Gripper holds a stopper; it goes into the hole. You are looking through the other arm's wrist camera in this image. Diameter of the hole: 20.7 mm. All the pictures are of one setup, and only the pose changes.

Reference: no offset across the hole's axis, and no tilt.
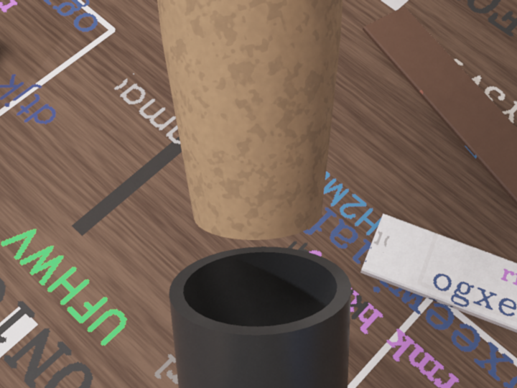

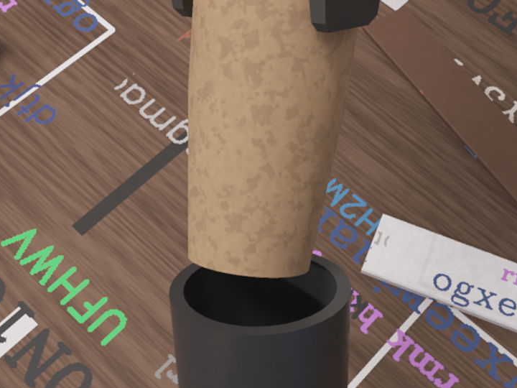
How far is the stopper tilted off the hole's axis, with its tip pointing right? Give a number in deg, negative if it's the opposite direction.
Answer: -8
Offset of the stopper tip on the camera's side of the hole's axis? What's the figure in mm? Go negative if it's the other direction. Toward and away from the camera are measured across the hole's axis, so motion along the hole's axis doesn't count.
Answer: -2
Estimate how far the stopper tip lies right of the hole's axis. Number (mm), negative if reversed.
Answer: -1
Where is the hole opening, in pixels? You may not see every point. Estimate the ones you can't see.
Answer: [260, 285]
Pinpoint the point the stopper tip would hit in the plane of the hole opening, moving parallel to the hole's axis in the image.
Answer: [249, 280]

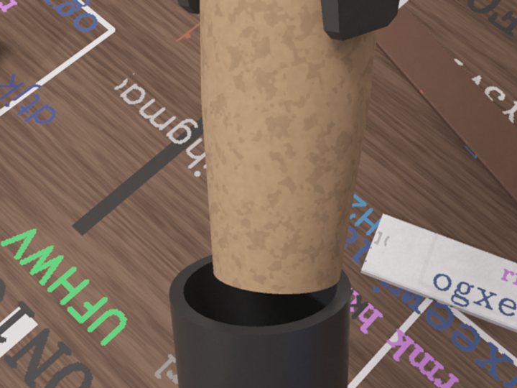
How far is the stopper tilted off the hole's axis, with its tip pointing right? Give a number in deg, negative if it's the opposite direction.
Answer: -4
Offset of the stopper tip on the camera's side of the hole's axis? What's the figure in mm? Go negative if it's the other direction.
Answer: 2
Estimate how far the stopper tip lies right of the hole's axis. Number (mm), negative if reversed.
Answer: 2
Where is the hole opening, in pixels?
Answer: [260, 285]
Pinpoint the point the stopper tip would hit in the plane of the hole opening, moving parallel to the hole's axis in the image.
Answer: [277, 294]

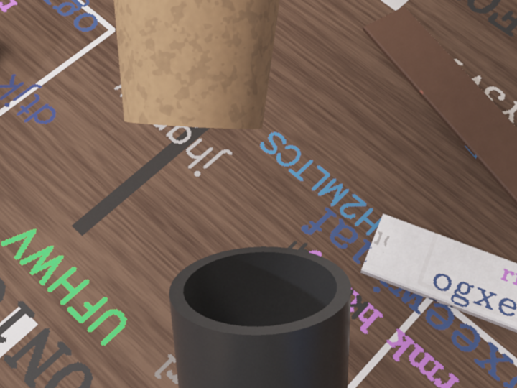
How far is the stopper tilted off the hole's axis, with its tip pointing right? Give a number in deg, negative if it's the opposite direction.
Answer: -5
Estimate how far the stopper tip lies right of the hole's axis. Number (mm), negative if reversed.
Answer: -7
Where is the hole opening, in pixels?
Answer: [260, 285]
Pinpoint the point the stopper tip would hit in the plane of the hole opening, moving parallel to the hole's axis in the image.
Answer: [206, 287]

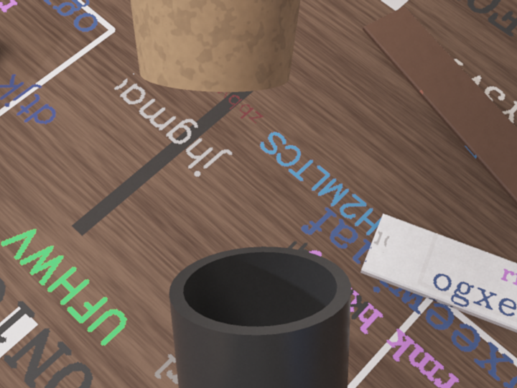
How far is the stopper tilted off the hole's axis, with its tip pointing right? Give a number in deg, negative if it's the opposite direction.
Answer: -4
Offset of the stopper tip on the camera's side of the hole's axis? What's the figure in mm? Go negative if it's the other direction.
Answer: 4
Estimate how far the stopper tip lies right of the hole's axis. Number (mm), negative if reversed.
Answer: -4
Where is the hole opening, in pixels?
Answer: [260, 285]
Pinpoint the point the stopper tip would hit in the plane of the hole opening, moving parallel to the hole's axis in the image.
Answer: [228, 301]

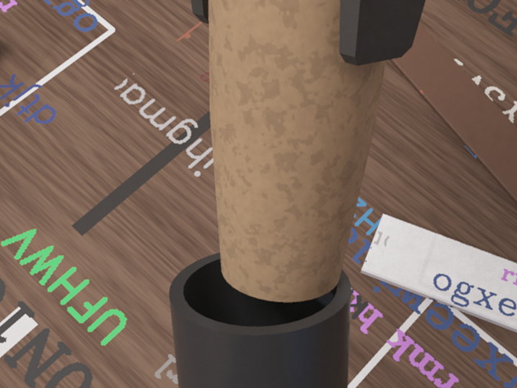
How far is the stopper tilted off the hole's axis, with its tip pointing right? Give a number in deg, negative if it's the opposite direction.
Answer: -5
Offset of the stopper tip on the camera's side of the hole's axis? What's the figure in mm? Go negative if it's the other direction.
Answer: -3
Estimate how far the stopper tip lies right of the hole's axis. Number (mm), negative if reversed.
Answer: 3
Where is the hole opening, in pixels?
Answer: [260, 285]
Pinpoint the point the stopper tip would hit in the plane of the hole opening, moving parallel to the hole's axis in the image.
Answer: [280, 275]
